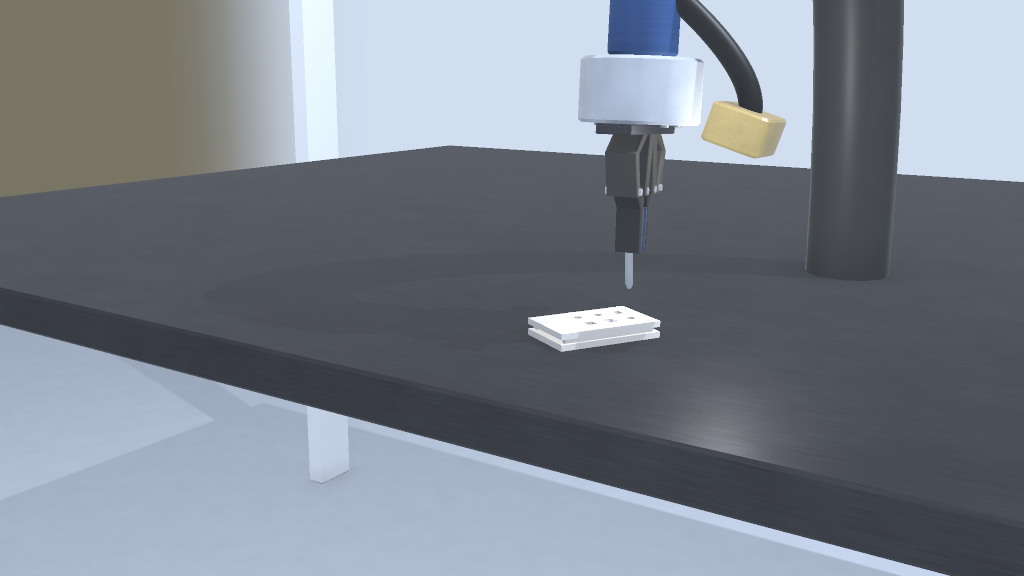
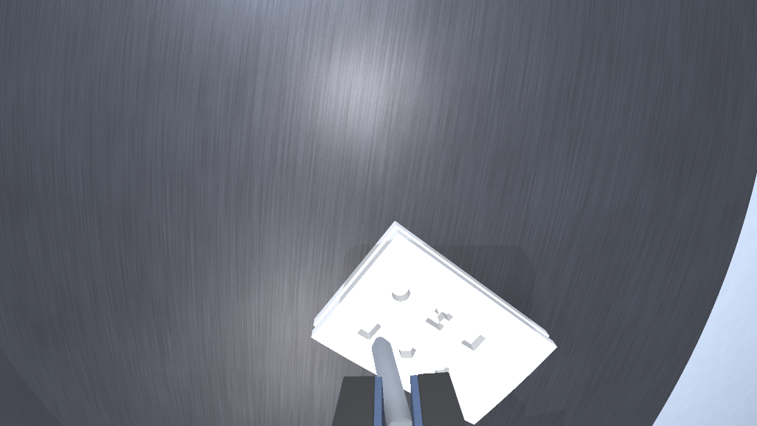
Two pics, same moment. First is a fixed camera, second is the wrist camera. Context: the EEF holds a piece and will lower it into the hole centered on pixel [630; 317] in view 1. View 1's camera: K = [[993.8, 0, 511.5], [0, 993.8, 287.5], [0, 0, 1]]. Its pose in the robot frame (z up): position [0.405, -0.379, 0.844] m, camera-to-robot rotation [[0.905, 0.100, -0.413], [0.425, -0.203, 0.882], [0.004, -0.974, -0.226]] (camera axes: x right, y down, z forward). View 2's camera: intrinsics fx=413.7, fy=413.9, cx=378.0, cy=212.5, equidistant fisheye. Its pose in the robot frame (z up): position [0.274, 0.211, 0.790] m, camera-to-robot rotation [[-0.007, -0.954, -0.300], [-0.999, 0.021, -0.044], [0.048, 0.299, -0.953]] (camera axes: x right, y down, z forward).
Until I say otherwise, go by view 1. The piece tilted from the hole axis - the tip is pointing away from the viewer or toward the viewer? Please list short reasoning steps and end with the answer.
If it were straight, the piece would be seen about 77° from end-on
It's seen about 73° from end-on
Its rear end leans 77 - 73 = 4° toward the viewer, so its tip points away from the viewer
Final answer: Away
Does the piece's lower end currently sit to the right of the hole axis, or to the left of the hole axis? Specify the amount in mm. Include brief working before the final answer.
Tip at (629, 288), hole at (630, 317)
Gap along the axis ≈ 17.2 mm
Pushed straight in, it lands at (628, 314)
Its miss has a component of 2.7 px to the left
Scale that way ≈ 1.59 px/mm
Offset = 2.7 / 1.59 = 1.7 mm
Final answer: 1.7 mm left
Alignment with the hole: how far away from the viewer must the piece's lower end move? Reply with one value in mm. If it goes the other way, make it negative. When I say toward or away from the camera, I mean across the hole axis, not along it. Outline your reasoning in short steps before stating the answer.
View 1: tip at (629, 288), hole at (630, 317)
View 2: tip at (379, 340), hole at (401, 294)
Let g be the gap along the axis, d the offset away from view 1's camera, and s the offset to the right in view 1
s ≈ -1.7 mm
In view 1 it looks 18.7 mm out along the axis: 0.97 g + 0.25 d = 18.7
In view 2 it looks -7.8 mm across the axis (right is positive): -0.99 d - 0.12 s = -7.8
Solving: g = 17.2 mm, d = 8.1 mm
Final answer: -8.1
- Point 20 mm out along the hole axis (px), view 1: (631, 286)
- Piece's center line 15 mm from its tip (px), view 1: (628, 265)
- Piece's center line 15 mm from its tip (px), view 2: (388, 378)
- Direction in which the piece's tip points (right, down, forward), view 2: [-0.13, -0.31, 0.94]
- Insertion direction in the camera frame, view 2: [-0.05, -0.30, 0.95]
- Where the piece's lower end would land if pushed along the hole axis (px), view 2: (376, 307)
